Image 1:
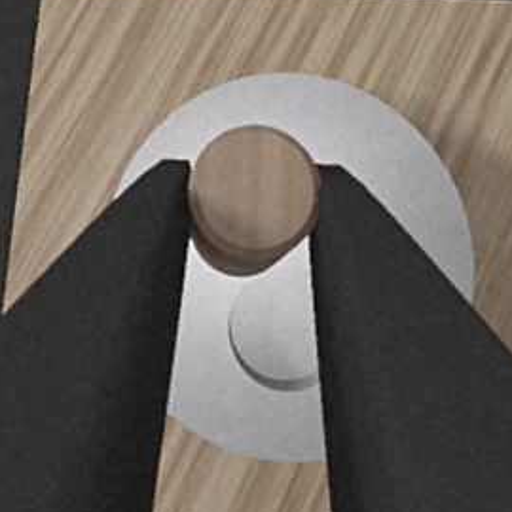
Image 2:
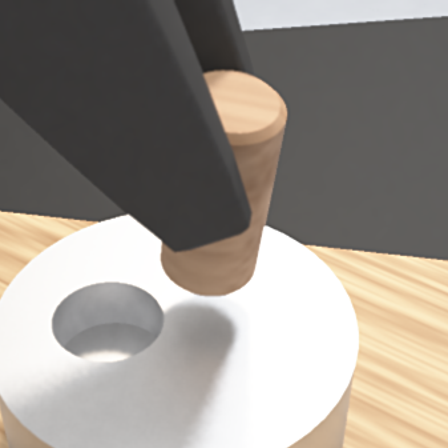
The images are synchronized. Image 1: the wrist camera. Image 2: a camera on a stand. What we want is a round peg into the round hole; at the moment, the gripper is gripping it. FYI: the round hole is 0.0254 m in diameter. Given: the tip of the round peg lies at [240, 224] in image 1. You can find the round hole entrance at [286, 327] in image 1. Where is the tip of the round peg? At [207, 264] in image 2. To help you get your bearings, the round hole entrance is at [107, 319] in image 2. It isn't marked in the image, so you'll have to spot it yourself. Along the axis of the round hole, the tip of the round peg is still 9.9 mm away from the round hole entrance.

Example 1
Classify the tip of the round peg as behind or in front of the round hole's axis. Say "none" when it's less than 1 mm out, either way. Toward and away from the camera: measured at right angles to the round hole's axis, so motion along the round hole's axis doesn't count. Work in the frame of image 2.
Behind
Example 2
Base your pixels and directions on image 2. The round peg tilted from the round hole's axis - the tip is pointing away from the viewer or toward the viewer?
Away
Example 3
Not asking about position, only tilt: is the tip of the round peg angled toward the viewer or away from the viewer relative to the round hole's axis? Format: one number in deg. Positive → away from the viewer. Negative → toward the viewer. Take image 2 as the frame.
5
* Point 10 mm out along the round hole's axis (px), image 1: [289, 333]
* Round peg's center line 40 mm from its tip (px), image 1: [254, 193]
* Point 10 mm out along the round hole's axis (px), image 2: [104, 287]
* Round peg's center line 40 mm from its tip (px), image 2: [228, 122]
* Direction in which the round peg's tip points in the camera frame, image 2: [-0.11, 0.64, 0.76]
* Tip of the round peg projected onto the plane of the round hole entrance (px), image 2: [207, 297]
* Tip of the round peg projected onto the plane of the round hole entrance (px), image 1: [240, 224]
